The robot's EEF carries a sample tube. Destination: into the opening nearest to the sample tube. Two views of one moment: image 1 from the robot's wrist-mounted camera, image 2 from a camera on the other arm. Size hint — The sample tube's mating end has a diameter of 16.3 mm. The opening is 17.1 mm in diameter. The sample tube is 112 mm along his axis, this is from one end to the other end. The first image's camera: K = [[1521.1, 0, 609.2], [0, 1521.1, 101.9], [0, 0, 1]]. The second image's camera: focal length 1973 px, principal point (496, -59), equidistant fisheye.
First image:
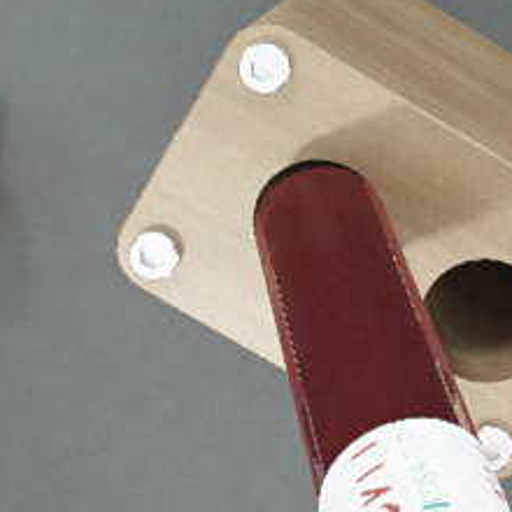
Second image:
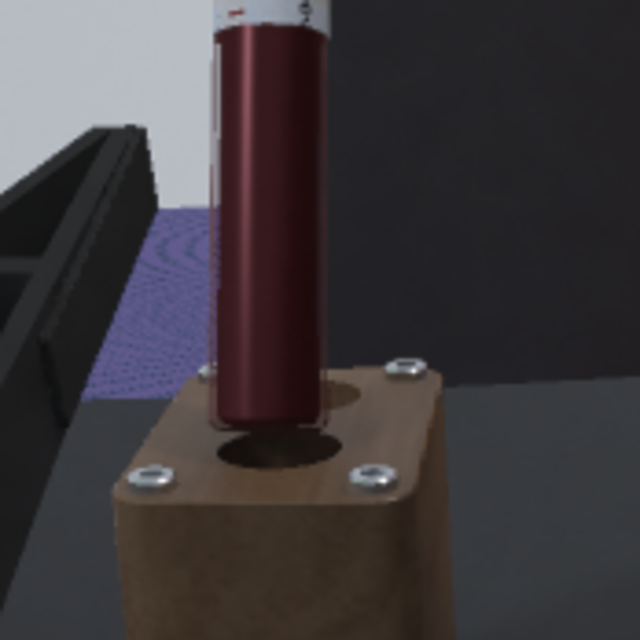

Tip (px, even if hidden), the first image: (319, 221)
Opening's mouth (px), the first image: (319, 224)
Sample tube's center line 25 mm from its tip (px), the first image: (352, 325)
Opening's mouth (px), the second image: (279, 449)
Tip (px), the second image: (268, 429)
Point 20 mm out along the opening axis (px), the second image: (269, 308)
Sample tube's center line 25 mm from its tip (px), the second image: (268, 249)
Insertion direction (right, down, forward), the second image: [0.04, 1.00, 0.07]
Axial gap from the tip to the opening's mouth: 2.9 mm
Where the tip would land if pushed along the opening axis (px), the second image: (269, 449)
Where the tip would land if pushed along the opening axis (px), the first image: (323, 215)
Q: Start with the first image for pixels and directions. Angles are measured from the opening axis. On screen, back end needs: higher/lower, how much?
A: Higher, 12°
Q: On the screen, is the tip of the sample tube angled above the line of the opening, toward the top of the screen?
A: Yes
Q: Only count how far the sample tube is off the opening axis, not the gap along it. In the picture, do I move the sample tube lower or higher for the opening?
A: Move it lower in the picture.
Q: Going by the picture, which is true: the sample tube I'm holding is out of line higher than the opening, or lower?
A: higher
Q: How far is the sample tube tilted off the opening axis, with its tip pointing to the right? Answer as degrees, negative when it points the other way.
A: -18
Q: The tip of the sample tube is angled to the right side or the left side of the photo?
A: It is angled to the left side.
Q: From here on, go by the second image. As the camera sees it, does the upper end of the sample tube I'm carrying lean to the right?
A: Yes
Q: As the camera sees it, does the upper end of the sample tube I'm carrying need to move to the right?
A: No
